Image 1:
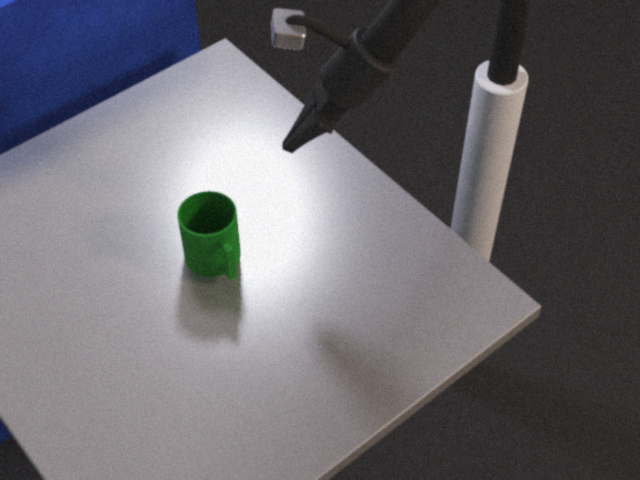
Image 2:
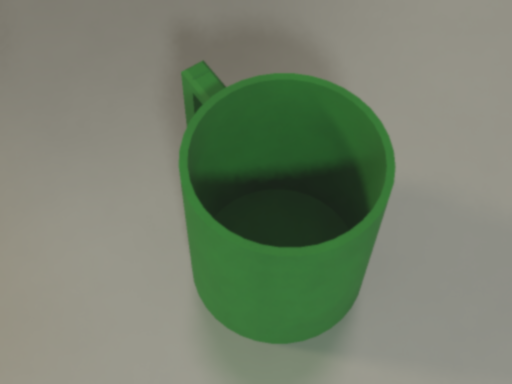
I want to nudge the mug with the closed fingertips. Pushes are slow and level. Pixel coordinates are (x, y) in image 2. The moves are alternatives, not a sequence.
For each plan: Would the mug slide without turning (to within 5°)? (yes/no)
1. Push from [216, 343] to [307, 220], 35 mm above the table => no
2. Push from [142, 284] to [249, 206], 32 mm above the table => no
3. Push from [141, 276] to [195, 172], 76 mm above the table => no
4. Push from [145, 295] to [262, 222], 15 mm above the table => no
